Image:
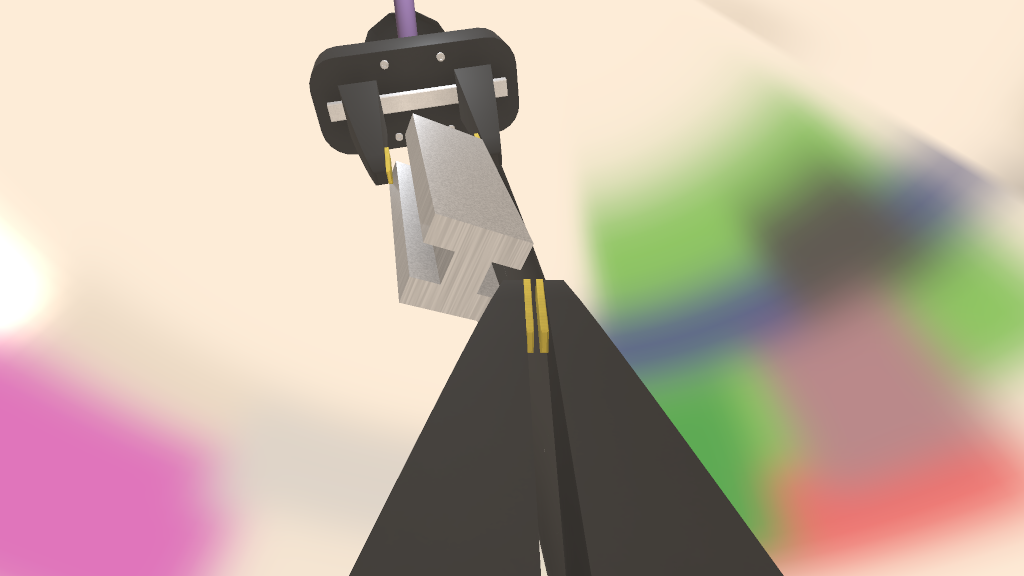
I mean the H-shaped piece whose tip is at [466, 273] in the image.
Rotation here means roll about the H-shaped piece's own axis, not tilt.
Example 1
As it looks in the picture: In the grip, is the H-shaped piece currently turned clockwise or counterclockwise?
Clockwise

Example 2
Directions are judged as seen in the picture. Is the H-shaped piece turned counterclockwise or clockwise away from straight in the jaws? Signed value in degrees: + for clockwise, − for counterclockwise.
29

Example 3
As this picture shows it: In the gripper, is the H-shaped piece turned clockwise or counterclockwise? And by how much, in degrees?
Clockwise, 29°
